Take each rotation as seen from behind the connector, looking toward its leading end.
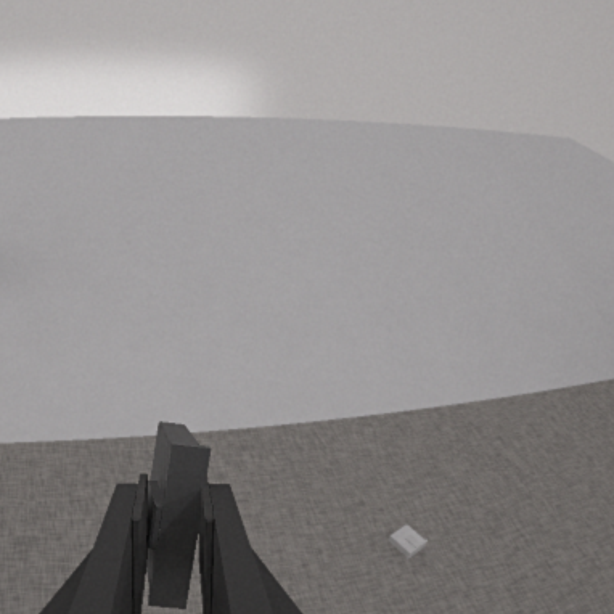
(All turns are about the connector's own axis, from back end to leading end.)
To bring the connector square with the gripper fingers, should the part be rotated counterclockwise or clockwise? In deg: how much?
8 degrees counterclockwise
